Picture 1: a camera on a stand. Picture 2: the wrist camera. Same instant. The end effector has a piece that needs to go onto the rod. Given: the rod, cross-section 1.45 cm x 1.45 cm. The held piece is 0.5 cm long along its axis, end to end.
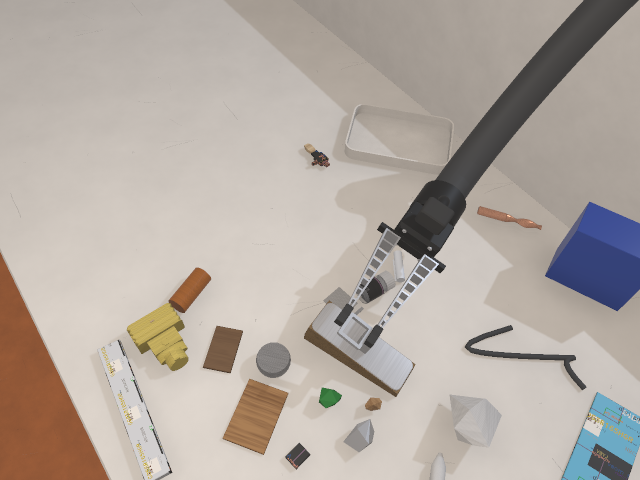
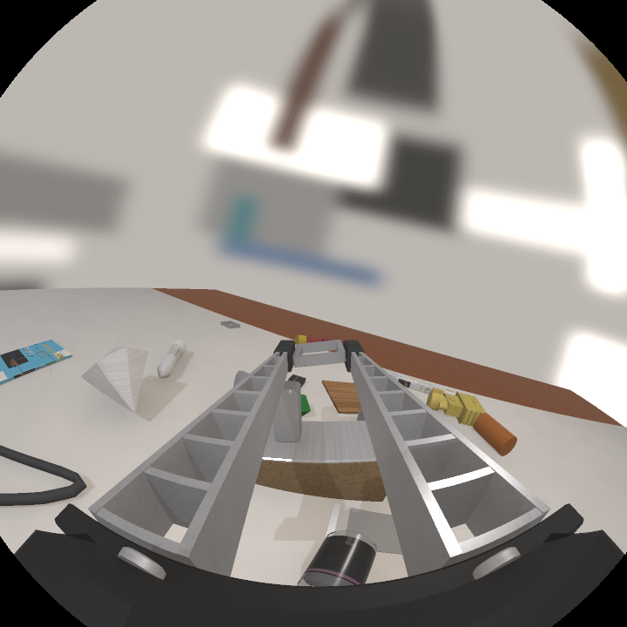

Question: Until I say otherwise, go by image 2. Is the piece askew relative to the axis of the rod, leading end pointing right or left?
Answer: right
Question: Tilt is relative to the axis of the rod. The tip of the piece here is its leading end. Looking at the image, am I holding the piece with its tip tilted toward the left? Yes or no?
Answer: No
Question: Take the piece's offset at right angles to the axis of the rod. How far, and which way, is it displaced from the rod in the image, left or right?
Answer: 19.2 mm right
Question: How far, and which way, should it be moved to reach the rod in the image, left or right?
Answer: 19.2 mm left
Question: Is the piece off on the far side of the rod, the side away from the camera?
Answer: Yes
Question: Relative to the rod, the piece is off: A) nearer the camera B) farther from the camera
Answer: B
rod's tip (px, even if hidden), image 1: (371, 335)
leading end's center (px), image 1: (353, 331)
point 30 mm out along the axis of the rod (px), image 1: (380, 326)
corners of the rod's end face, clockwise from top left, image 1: (370, 329), (378, 334), (373, 342), (365, 336)
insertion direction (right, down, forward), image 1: [-0.21, 0.46, 0.86]
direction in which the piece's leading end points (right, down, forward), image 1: [-0.30, 0.40, 0.87]
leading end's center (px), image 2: (319, 357)
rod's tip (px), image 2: (285, 384)
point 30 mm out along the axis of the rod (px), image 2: (283, 330)
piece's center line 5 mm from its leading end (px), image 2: (318, 348)
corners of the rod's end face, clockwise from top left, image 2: (278, 380), (296, 381), (294, 389), (274, 388)
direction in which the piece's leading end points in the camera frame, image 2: [0.11, 0.98, 0.15]
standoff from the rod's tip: 0.0117 m
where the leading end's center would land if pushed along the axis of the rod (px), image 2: (319, 375)
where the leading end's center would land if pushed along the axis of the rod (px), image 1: (351, 335)
